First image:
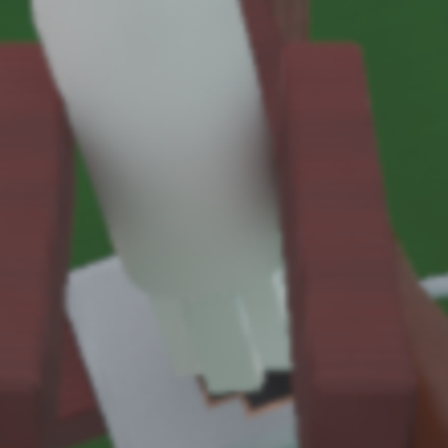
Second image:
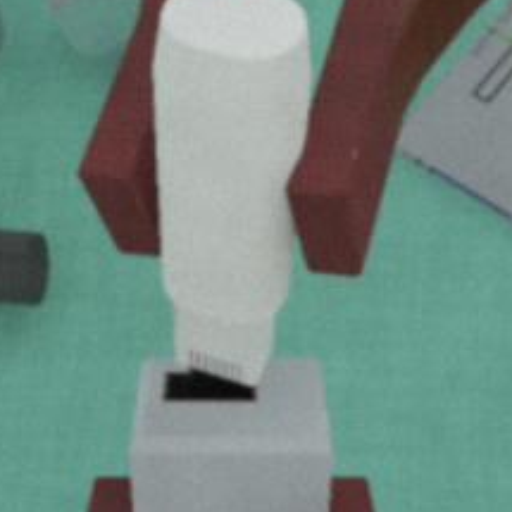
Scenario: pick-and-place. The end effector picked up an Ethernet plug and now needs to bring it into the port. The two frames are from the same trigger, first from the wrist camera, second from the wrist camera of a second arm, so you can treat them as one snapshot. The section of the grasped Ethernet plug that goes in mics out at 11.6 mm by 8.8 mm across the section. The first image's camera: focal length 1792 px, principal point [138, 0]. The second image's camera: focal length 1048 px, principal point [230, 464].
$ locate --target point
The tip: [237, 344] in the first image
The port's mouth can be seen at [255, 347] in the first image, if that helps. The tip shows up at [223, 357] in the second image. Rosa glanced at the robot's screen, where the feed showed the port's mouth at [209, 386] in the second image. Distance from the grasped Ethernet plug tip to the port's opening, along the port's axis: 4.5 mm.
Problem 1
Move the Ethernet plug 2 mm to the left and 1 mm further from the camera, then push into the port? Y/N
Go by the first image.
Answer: No. That move goes the wrong way. Tilt the Ethernet plug's tail end 8° to the right and 21° nearer to the camera, pivoting on its tip. Roll it 20° anticlockwise, as seen from its tail end. Shift the Ethernet plug 2 mm to the right and 1 mm further from the camera. Then push it straight in.
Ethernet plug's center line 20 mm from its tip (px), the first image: [196, 209]
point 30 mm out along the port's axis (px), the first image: [250, 246]
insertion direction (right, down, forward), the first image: [0.07, 0.45, 0.89]
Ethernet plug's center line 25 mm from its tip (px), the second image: [227, 227]
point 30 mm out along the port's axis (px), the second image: [207, 179]
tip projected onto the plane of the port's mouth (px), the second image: [224, 385]
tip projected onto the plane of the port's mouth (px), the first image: [238, 357]

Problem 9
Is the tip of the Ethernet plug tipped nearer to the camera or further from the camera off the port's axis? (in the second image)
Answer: further
